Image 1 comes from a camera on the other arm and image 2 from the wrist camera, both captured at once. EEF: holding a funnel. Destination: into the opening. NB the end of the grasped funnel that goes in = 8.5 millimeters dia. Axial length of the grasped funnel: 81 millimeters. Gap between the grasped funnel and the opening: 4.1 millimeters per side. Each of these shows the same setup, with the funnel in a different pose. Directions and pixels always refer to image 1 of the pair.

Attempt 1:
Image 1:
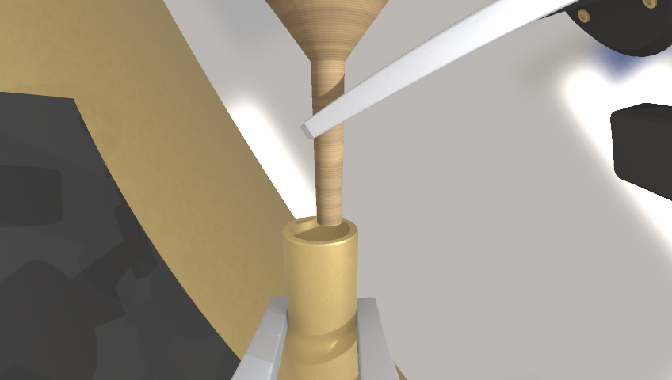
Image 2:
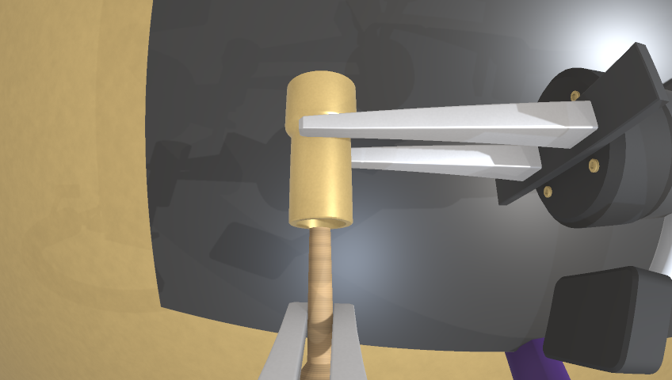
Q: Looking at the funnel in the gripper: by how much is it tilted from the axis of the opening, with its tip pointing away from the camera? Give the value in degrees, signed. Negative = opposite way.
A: 0
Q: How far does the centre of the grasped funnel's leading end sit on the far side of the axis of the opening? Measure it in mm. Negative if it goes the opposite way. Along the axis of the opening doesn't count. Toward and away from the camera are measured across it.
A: 0.0
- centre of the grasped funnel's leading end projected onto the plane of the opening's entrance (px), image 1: (329, 228)

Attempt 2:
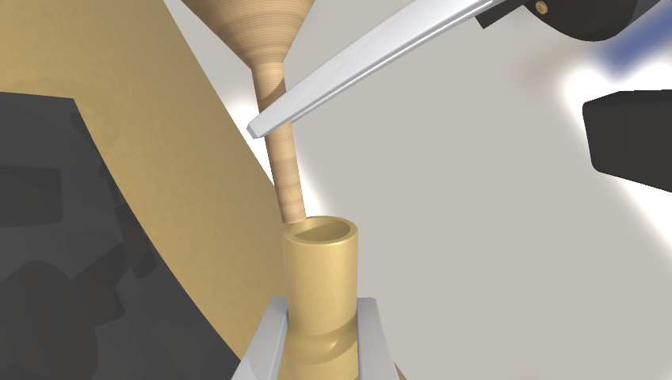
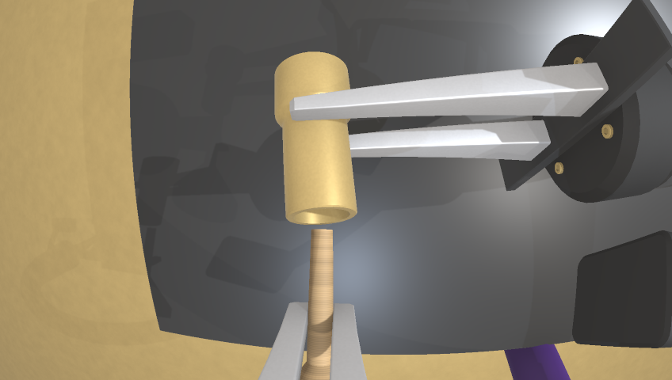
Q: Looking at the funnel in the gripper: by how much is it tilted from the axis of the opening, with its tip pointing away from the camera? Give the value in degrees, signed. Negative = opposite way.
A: -7
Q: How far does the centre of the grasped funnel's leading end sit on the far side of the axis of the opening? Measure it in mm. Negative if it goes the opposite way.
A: 1.2
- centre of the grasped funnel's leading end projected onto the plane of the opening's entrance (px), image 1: (294, 227)
